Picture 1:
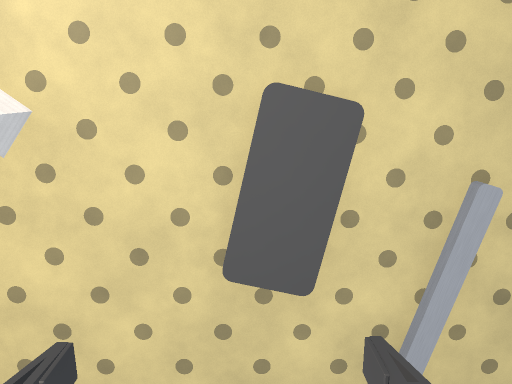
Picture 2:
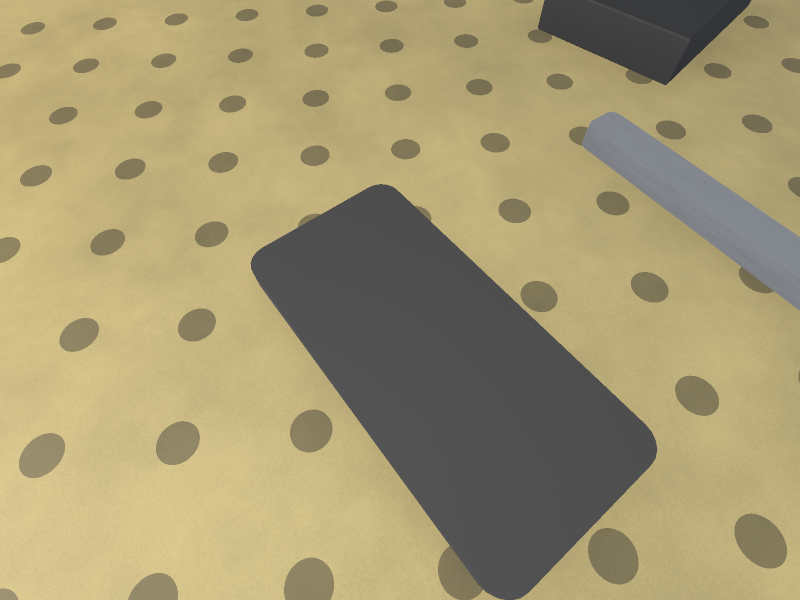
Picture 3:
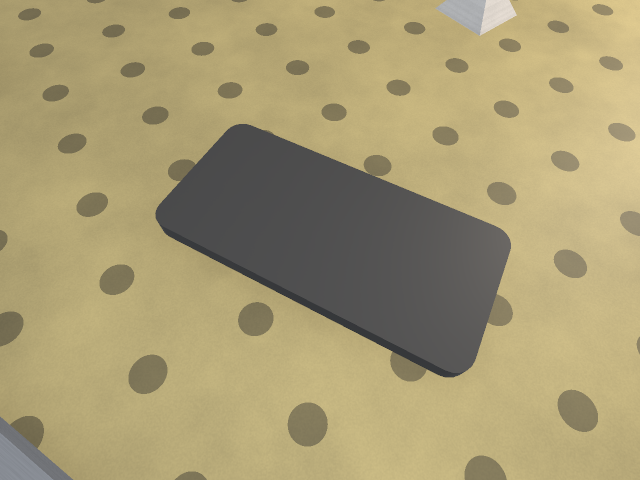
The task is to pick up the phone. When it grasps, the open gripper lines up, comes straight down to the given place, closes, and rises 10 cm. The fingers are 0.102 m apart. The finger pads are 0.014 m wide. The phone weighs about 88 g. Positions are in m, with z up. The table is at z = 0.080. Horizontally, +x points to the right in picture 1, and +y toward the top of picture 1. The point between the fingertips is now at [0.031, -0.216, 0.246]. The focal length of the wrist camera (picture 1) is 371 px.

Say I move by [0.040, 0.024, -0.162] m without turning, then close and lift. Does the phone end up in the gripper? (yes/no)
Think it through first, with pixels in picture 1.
Open fingertips: [220, 192] and [352, 191]
Their height above the table: 0.004 m
Way in: clear.
The fingers overlap it by 0.005 m from their tips.
Width at the pads: 0.080 m
Once gripped, the pads press on it about 15° from head-on.
Weight: about 88 g
Center of mass: [289, 194], 0.003 m horizontally from the middle of where it's gripped
The pads can hold that.
Answer: yes

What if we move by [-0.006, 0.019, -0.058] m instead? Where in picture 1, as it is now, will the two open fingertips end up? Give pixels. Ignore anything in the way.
[112, 249] and [318, 246]

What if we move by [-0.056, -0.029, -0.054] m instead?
[17, 341] and [219, 337]

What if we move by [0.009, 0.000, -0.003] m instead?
[105, 354] and [385, 349]

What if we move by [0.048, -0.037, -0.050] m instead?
[222, 357] and [421, 353]
